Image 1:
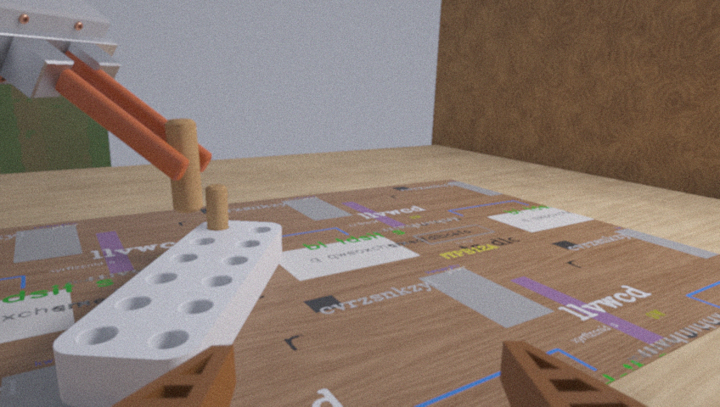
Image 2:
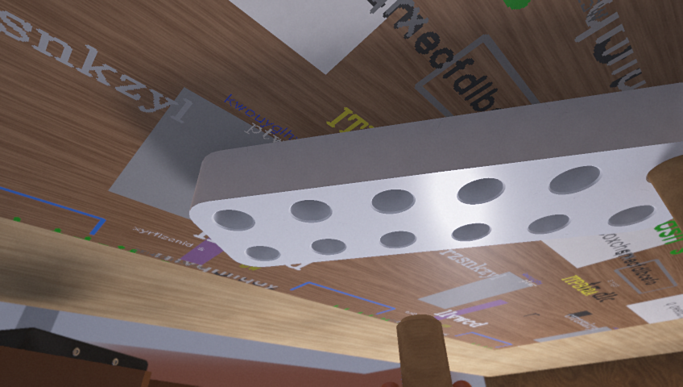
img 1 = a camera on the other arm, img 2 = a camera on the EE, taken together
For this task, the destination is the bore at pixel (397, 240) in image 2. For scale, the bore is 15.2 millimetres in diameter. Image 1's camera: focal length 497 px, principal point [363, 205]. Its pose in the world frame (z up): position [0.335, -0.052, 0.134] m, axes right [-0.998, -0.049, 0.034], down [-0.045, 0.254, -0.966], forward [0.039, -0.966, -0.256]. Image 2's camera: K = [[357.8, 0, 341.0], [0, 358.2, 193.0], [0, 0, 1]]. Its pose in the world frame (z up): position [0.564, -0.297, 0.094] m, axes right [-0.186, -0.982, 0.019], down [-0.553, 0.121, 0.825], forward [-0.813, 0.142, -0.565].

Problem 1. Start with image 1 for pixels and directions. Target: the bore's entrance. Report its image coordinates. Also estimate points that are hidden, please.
[217, 280]
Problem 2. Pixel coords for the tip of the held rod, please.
[188, 210]
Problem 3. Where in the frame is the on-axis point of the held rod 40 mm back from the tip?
[181, 134]
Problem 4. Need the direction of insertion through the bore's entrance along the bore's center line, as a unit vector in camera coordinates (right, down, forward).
[-0.03, 0.97, 0.26]
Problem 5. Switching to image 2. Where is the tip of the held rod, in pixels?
[417, 319]
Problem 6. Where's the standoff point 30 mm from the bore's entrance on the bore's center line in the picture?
[406, 310]
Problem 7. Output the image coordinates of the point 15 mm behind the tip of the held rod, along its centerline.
[424, 368]
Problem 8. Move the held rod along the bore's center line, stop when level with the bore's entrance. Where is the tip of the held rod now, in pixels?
[404, 222]
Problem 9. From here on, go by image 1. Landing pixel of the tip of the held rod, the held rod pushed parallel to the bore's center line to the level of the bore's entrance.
[192, 276]
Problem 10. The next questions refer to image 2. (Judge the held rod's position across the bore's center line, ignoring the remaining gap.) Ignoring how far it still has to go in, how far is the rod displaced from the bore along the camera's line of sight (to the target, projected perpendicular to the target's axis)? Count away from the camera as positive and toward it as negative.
-15 mm
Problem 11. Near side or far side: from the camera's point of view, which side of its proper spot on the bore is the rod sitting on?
Near side
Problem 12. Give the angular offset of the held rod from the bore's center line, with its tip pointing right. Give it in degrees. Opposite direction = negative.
0
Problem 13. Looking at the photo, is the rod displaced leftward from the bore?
No
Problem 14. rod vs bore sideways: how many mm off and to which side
4 mm, right
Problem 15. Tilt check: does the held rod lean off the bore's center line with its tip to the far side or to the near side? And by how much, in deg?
Far side, 2°
